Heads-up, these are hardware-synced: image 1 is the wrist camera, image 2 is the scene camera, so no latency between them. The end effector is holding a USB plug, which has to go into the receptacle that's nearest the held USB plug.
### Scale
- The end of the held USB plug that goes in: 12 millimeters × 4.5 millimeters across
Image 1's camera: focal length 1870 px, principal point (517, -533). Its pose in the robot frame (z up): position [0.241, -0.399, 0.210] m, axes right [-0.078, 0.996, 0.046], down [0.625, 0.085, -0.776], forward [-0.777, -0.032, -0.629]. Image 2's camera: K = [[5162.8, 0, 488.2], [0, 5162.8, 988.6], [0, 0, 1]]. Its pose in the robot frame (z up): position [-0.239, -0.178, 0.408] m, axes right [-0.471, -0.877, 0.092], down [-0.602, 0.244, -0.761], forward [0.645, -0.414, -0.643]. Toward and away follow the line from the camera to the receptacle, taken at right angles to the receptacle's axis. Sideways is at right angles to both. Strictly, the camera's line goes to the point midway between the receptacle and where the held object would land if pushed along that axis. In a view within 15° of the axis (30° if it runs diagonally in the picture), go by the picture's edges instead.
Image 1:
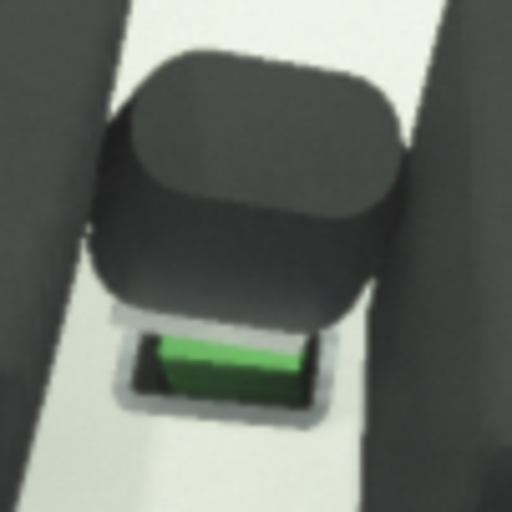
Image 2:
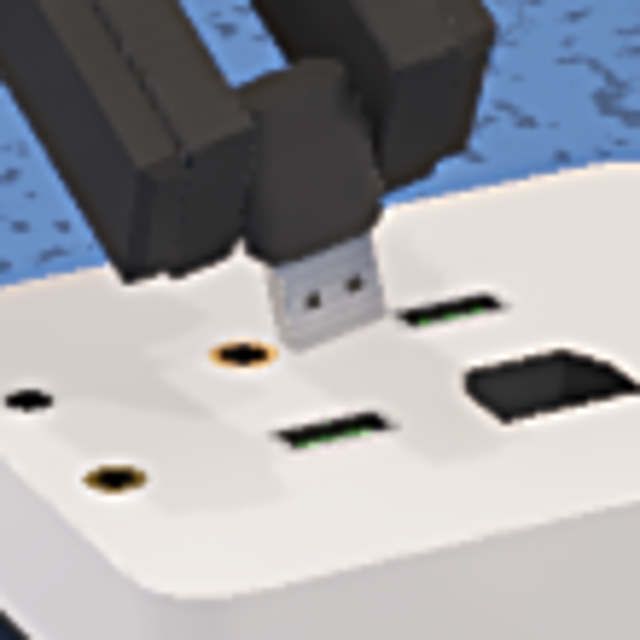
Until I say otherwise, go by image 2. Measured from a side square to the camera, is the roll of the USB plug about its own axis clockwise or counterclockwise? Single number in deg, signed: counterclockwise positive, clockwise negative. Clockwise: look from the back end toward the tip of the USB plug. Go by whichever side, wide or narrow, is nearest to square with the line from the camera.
22.1
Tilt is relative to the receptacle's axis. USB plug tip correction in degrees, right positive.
-9.7
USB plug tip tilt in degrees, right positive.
9.7
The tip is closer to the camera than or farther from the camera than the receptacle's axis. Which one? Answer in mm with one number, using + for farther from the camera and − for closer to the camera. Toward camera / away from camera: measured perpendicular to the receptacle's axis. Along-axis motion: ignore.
-0.1
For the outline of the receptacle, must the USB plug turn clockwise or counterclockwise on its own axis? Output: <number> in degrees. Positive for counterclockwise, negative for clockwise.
0.0
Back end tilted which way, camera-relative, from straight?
Toward the camera.
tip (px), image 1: (211, 304)
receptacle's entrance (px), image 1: (227, 362)
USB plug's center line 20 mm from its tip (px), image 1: (246, 199)
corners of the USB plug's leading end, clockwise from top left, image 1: (124, 252), (310, 282), (299, 356), (108, 326)
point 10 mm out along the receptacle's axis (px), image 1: (213, 317)
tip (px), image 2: (333, 330)
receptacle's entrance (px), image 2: (334, 430)
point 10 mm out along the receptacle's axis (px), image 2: (333, 348)
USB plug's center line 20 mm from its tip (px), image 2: (301, 170)
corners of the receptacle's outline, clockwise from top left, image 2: (274, 432), (373, 410), (393, 427), (294, 449)
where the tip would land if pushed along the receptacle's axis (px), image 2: (334, 430)
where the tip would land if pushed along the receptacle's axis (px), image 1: (227, 360)
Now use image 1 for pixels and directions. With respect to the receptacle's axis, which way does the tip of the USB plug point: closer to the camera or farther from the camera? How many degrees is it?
5.2 degrees farther
